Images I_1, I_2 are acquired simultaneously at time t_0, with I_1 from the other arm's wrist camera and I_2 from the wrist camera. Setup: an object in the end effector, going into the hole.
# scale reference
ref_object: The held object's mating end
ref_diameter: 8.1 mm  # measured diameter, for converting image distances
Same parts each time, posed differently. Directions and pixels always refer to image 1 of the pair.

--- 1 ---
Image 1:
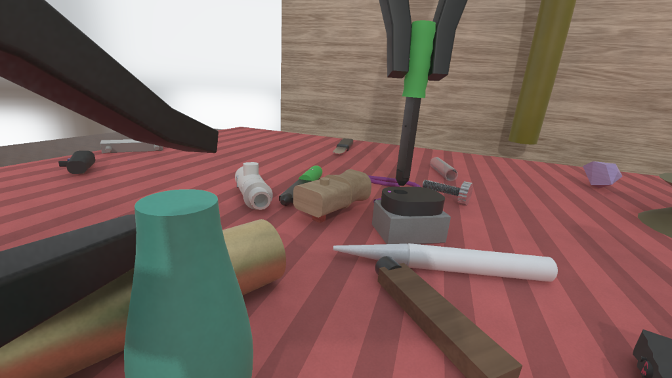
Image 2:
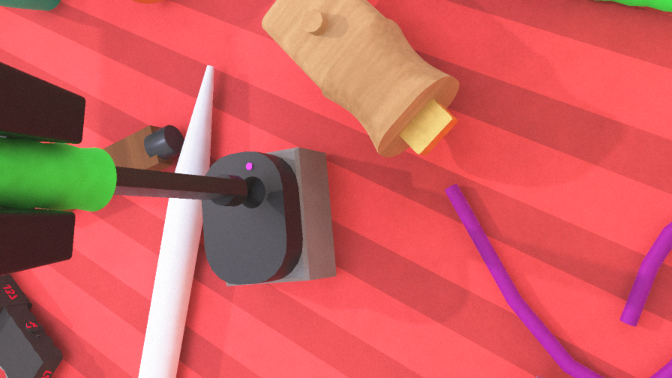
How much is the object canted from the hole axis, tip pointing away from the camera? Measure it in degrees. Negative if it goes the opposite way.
0
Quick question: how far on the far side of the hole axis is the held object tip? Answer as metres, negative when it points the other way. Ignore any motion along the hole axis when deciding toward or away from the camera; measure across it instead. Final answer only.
0.0000

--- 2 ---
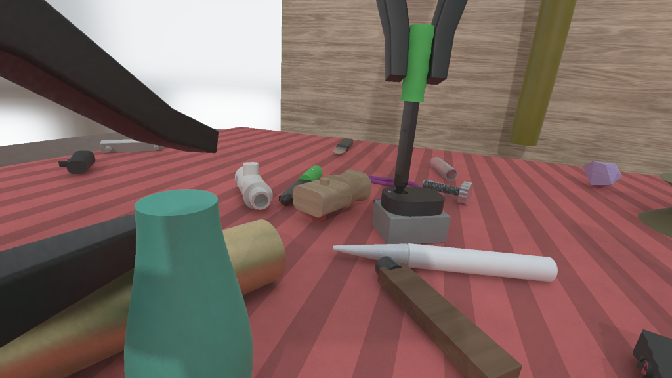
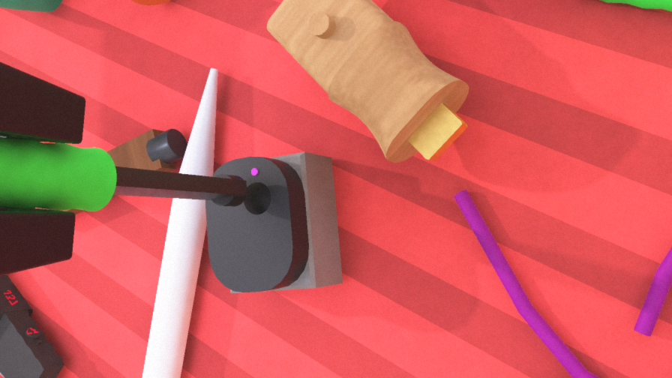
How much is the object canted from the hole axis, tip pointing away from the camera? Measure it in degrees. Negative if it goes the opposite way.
0
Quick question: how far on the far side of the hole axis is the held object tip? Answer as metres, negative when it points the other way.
-0.0035

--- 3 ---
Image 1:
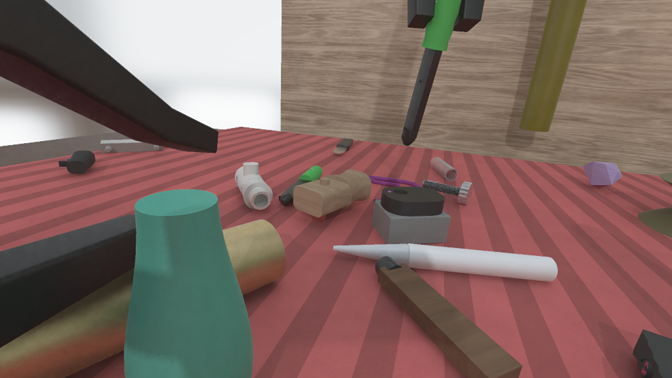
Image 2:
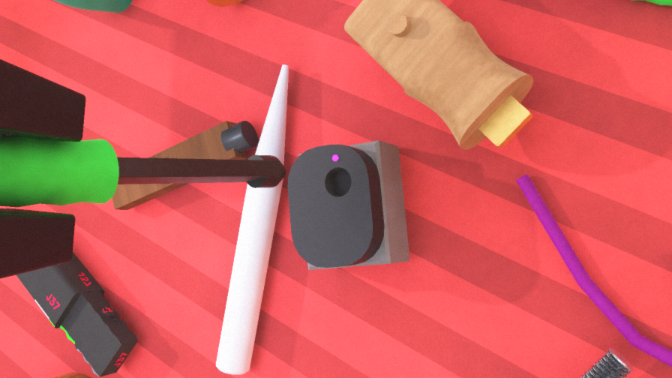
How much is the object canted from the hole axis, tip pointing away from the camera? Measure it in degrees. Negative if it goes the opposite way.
10
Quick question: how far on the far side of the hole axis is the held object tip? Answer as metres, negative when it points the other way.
-0.0020

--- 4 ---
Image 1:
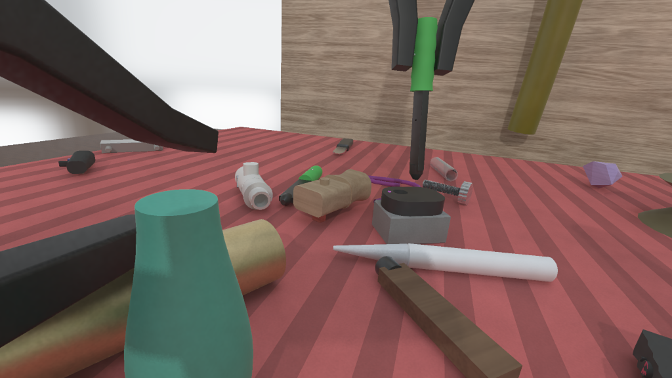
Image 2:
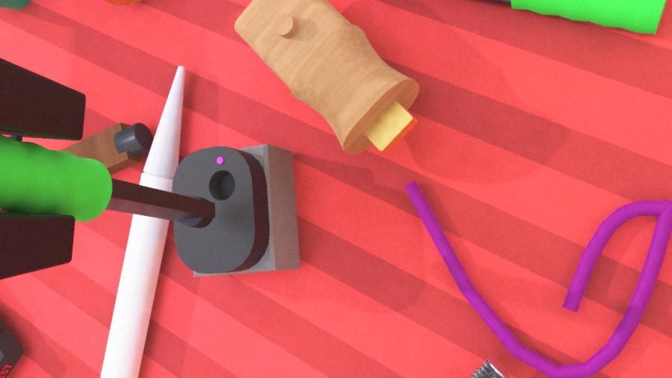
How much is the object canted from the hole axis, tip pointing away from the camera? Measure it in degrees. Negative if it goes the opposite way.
-5
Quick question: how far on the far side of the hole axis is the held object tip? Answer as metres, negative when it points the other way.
0.0039

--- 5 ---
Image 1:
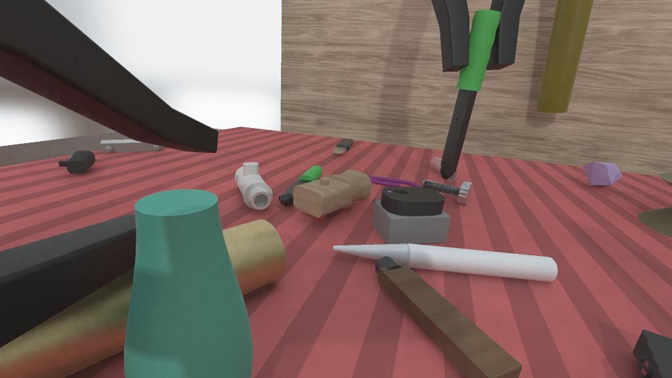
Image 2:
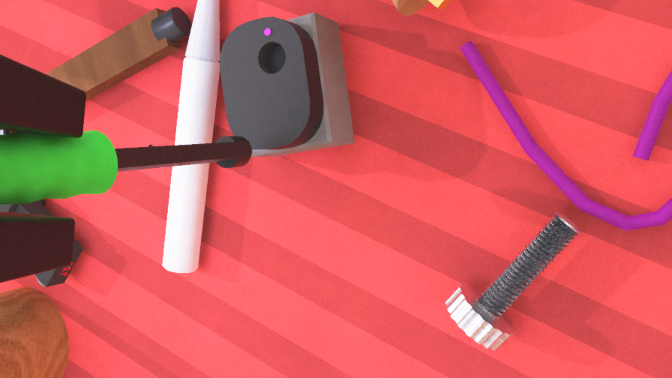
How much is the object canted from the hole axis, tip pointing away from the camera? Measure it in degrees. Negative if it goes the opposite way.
2
